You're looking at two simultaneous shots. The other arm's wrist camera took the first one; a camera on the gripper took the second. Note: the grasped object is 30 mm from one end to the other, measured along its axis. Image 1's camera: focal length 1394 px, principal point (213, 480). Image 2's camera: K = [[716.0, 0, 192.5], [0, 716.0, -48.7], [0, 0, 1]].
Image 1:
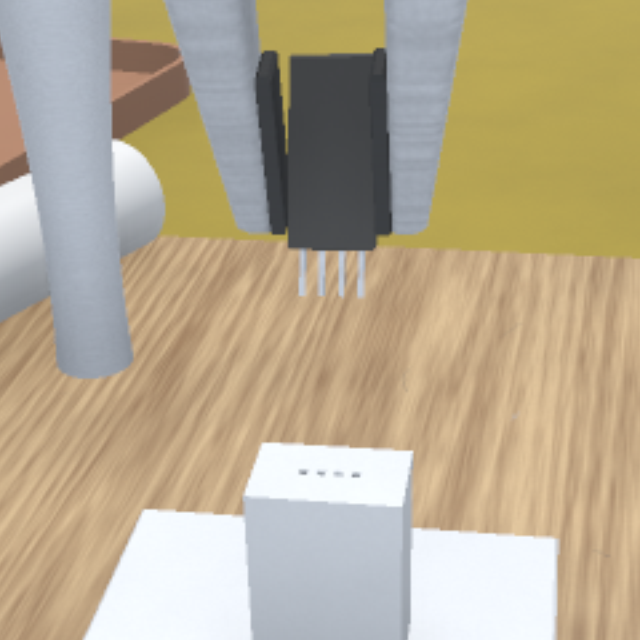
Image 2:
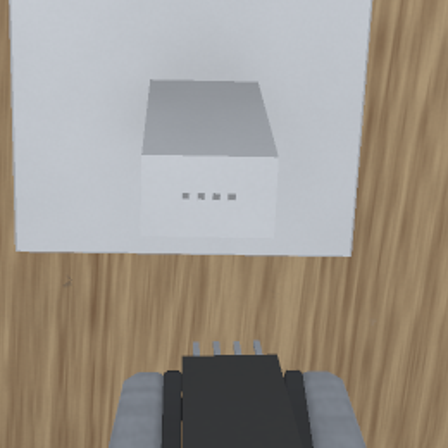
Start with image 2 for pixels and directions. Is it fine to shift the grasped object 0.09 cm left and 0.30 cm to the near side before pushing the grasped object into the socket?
No. Swing the grasped object's tail end 15.5° to the far side, pivoting on its tip. Then make that move, and push it straight in.
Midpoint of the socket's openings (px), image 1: (329, 473)
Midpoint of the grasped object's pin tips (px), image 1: (331, 295)
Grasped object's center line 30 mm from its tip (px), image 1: (335, 54)
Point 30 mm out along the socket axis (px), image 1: (325, 281)
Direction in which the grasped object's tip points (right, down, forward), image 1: [0.01, 0.95, 0.30]
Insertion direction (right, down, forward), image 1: [0.06, 0.84, 0.54]
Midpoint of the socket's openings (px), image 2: (208, 197)
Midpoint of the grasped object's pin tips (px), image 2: (226, 344)
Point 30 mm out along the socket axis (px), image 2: (217, 327)
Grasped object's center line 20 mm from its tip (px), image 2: (239, 442)
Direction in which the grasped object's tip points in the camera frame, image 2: [-0.02, 0.06, 1.00]
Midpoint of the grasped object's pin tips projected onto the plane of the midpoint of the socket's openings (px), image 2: (215, 213)
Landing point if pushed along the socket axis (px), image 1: (335, 484)
